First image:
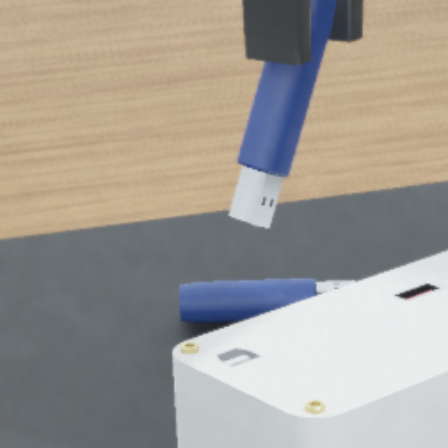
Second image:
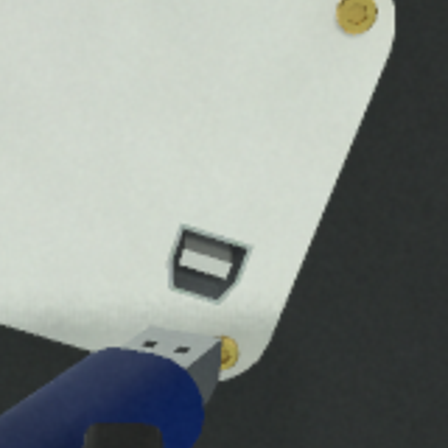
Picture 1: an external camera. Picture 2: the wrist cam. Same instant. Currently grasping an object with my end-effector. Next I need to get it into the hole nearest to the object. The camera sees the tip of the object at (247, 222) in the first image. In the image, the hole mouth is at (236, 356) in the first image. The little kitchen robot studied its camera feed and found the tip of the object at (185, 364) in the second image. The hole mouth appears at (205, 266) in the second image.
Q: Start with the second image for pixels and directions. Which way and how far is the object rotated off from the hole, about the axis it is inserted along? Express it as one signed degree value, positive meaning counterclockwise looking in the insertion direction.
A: +17.3°

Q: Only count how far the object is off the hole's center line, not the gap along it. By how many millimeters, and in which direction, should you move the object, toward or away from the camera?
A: 2.7 mm away from the camera

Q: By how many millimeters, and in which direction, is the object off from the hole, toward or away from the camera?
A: 2.7 mm toward the camera

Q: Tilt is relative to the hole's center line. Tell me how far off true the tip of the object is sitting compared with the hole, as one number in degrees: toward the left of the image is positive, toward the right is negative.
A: -21.5°

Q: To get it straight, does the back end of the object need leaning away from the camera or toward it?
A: Away from the camera
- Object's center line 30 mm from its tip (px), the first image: (284, 91)
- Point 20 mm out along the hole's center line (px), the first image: (233, 277)
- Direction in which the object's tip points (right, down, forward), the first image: [-0.27, 0.93, 0.25]
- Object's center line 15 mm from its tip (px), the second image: (126, 412)
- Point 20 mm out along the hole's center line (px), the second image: (208, 334)
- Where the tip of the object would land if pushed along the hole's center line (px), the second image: (184, 247)
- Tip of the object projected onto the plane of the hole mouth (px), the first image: (252, 354)

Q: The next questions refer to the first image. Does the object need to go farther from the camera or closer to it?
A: Closer to the camera, by 0.9 mm.

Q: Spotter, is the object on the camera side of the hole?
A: No
